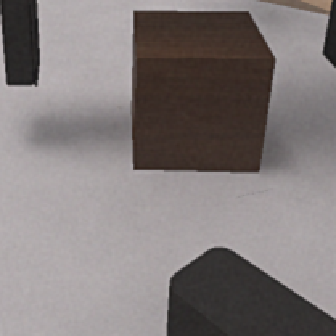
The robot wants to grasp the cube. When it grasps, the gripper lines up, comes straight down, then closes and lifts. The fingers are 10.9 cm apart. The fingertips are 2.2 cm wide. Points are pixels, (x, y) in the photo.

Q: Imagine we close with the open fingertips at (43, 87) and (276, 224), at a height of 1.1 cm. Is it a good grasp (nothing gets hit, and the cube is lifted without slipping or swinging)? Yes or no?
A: No
